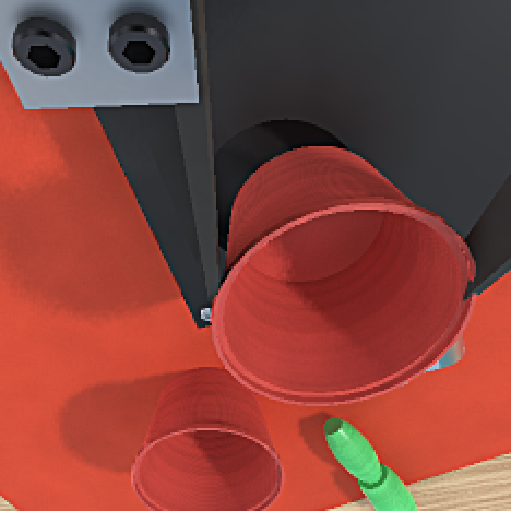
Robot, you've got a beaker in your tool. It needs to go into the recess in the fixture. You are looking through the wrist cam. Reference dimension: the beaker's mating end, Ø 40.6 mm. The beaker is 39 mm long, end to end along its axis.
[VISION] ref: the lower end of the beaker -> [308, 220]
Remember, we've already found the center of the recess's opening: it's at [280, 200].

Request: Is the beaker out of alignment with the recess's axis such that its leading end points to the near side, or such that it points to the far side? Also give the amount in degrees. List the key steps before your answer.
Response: Leading end at [308, 220]
30 mm back along its center line: [334, 292]
If it were straight, that would be at [326, 283]
The difference has a component of 11.5 px to the far side
At about 3.75 px/mm, that's 11.5 / 3.75 = 3.1 mm
Its rear end leans asin(3.1 / 30) = 6° that way, so its leading end points to the near side
=> 6° to the near side
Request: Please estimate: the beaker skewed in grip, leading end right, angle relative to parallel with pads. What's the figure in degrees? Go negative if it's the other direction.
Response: -4
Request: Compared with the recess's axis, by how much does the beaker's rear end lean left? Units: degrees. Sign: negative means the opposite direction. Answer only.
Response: -2
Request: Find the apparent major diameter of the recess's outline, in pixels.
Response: 162
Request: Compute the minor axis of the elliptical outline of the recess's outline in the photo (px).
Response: 146
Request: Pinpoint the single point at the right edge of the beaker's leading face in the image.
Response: [386, 197]
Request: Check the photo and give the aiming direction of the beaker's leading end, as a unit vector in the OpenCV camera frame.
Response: [-0.07, -0.66, 0.75]
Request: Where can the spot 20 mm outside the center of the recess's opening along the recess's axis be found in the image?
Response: [287, 234]
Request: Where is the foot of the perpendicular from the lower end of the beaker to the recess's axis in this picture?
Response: [284, 221]
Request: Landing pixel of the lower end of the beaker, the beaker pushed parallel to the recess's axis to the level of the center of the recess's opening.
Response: [302, 199]
